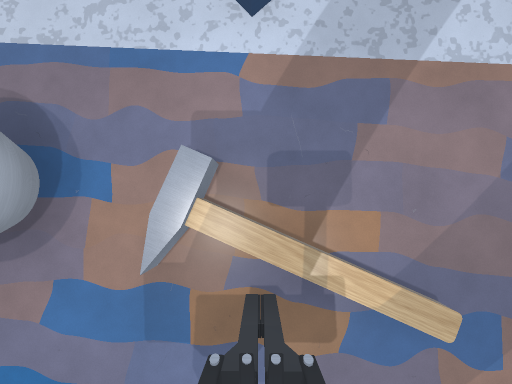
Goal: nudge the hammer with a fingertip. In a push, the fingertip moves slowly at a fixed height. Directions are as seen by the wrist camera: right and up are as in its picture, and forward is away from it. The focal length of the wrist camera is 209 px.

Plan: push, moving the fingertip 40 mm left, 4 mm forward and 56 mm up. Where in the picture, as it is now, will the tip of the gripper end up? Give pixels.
[203, 218]

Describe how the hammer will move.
It slides, and turns counterclockwise by about 20° (seen from above).
